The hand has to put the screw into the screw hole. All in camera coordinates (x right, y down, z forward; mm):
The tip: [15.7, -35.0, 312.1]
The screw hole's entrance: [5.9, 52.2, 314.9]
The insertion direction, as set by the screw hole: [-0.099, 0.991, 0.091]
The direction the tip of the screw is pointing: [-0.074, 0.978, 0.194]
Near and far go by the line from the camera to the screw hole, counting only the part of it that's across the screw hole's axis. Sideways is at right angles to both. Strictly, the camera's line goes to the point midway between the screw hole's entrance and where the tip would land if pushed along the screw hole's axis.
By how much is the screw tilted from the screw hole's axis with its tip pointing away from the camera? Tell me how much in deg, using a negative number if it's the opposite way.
6
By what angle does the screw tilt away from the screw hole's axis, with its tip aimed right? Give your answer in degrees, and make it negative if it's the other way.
1
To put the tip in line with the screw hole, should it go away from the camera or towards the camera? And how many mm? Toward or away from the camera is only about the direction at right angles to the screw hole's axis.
Towards, 5 mm
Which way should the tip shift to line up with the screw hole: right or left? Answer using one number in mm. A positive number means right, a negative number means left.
-1
